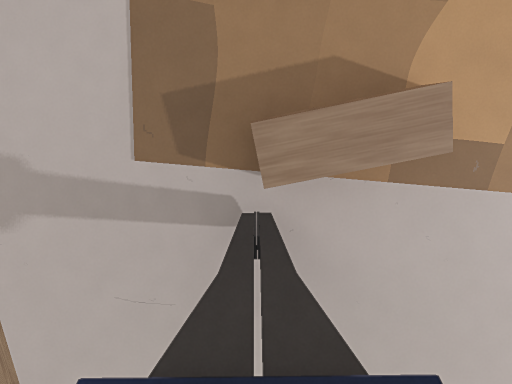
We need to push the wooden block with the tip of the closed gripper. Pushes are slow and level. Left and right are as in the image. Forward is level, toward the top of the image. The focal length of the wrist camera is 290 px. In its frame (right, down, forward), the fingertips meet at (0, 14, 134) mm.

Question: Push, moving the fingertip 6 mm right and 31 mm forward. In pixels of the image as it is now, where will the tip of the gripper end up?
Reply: (270, 157)

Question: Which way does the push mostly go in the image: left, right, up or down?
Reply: up

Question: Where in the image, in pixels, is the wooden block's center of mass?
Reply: (345, 135)

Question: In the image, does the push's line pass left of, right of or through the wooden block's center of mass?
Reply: Left of it

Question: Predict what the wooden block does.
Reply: It slides, and turns clockwise by about 15° (seen from above).
